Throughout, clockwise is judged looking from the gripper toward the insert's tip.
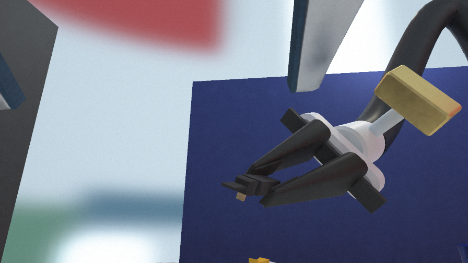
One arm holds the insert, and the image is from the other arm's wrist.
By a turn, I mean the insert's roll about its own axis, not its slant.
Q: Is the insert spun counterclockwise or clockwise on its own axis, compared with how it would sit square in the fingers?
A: Clockwise

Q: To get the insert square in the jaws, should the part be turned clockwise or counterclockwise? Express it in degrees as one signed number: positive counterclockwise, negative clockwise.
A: +29
